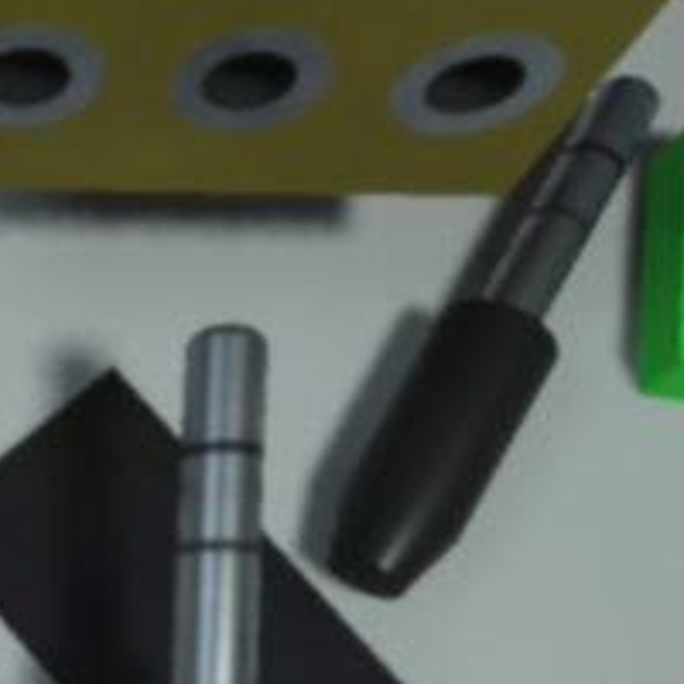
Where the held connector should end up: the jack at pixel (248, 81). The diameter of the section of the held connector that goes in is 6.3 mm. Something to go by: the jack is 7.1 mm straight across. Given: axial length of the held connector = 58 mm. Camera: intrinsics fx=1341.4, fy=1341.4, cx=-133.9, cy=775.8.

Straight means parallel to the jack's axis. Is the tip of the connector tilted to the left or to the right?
The tip is tilted to the right.
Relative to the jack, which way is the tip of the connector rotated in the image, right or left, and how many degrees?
Right, 3 degrees
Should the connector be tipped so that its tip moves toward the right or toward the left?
Its tip should move toward the left.
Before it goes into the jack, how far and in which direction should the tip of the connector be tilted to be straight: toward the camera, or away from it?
9° away from the camera
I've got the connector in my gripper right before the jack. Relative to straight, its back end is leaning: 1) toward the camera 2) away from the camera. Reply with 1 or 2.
2
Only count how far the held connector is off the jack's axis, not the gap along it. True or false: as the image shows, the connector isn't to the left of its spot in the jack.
False
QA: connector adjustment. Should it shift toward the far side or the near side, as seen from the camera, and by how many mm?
Near side, 6.2 mm
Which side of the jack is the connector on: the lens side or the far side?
the far side
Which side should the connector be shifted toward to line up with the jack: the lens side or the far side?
the lens side
